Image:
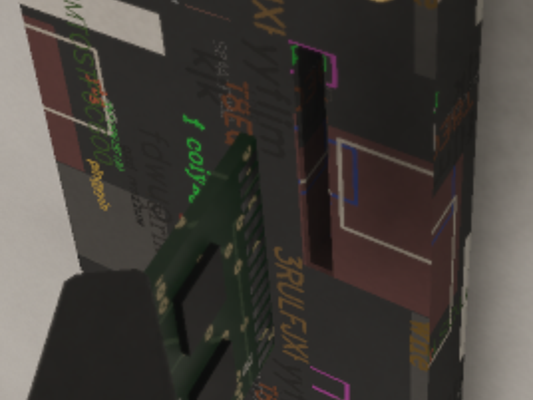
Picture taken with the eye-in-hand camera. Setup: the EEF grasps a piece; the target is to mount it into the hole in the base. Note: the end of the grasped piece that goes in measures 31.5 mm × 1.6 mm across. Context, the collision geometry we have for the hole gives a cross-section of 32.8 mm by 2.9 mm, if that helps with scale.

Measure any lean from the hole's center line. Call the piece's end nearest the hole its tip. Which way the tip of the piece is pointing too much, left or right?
It points too much to the left.
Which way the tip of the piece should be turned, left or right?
It should be turned to the right.
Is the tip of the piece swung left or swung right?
It's swung left.
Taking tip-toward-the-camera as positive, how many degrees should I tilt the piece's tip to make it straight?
2 degrees
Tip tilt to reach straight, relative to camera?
2° toward the camera.
